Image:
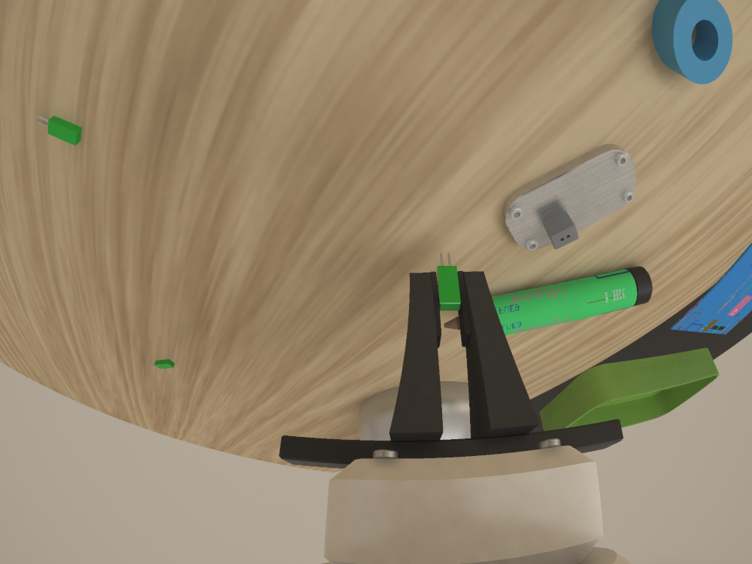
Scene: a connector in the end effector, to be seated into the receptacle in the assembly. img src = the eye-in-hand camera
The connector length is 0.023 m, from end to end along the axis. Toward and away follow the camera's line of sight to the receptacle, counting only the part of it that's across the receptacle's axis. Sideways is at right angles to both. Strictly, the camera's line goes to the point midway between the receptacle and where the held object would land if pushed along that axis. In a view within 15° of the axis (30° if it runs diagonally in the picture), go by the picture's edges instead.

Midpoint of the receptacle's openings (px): (565, 238)
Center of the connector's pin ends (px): (445, 253)
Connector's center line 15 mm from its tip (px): (448, 286)
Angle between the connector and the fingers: 6°
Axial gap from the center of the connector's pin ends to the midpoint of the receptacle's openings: 1.4 mm
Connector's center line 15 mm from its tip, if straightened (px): (452, 288)
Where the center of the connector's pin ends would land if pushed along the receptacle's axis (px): (444, 250)
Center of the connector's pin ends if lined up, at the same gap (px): (566, 240)
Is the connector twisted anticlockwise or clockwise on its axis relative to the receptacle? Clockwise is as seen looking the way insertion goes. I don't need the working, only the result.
Clockwise
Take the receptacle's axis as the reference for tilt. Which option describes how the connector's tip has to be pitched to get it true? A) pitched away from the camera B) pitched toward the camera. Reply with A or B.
B
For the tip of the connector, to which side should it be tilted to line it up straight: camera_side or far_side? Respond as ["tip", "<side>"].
["tip", "camera_side"]
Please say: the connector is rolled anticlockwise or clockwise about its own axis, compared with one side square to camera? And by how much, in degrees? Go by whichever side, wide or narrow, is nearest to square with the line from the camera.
Unclear from this view: somewhere between 16° clockwise and 20° anticlockwise. A closer look or another angle would help.
